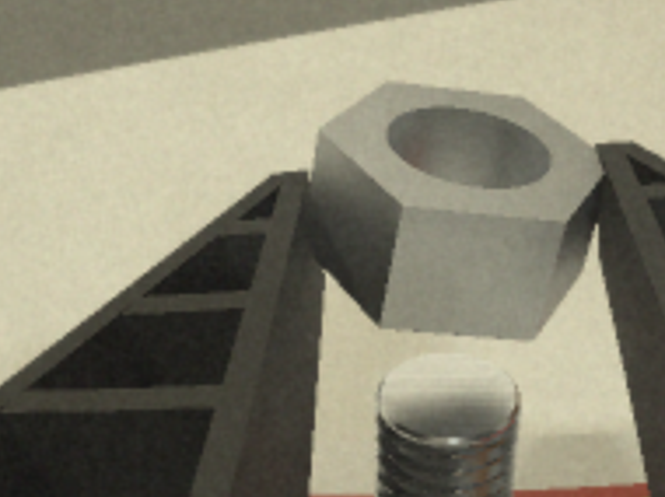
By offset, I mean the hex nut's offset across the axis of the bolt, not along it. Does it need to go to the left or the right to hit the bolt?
right
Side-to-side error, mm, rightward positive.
-1.3 mm
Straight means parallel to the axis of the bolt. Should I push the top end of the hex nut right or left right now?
Left
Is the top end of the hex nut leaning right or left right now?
Right
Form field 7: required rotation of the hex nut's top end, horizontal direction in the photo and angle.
Left, 9°
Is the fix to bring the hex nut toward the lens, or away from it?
Toward the lens, 4.9 mm.
